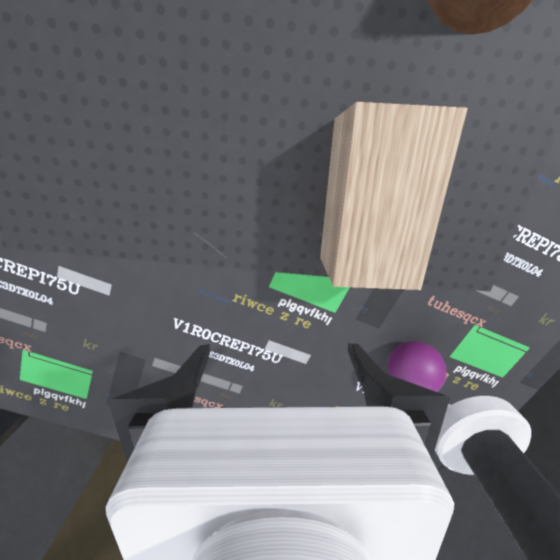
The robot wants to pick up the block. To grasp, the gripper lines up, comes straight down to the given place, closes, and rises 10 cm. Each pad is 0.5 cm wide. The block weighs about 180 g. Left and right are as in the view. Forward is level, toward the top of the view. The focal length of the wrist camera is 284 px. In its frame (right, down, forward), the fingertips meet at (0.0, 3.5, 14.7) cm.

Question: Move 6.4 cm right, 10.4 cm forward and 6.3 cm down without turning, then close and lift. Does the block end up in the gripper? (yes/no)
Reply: yes

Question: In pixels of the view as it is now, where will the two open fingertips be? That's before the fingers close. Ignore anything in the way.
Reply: (327, 134) and (449, 133)

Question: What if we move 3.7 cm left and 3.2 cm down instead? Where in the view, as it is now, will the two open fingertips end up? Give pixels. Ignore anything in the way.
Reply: (162, 316) and (276, 315)

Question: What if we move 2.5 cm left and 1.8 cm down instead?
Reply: (173, 328) and (296, 327)

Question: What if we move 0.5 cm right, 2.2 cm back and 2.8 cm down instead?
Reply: (230, 350) and (342, 349)

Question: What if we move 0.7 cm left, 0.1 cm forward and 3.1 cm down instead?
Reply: (209, 316) and (324, 315)

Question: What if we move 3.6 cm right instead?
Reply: (280, 347) and (417, 346)

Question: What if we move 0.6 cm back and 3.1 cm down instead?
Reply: (222, 326) and (335, 325)

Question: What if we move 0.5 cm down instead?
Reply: (212, 343) and (345, 341)
